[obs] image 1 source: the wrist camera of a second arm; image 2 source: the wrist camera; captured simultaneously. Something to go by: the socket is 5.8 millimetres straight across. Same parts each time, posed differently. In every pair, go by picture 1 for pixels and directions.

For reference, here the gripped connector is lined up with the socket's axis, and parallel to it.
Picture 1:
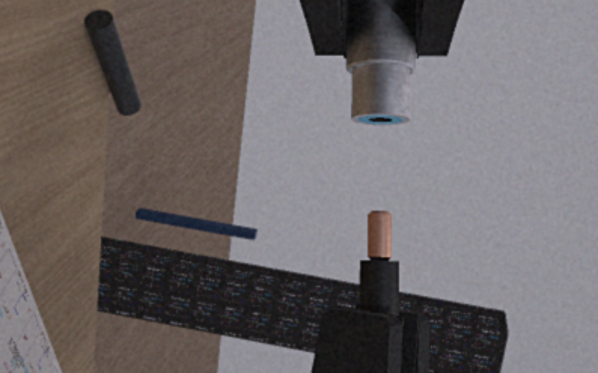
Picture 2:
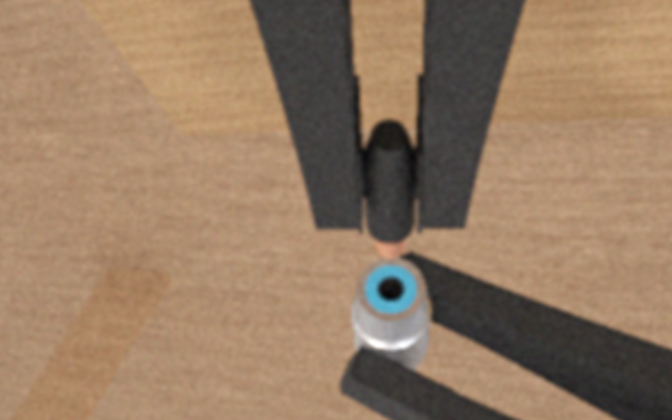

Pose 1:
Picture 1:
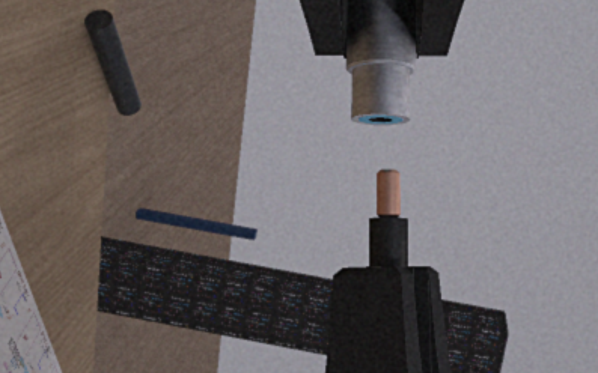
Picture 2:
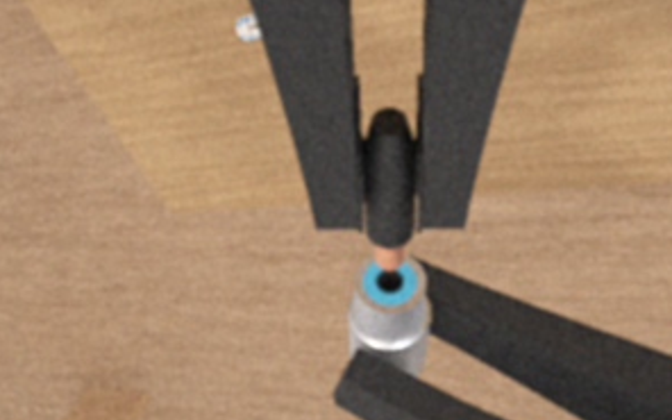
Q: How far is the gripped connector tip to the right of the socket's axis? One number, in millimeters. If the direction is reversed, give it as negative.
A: 1.9
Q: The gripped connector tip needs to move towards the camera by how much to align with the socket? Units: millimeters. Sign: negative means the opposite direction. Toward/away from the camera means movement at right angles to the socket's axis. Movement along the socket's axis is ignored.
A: -0.6
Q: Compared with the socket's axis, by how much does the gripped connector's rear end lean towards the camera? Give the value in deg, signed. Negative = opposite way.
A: -1
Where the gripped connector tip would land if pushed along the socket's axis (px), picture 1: [388, 119]
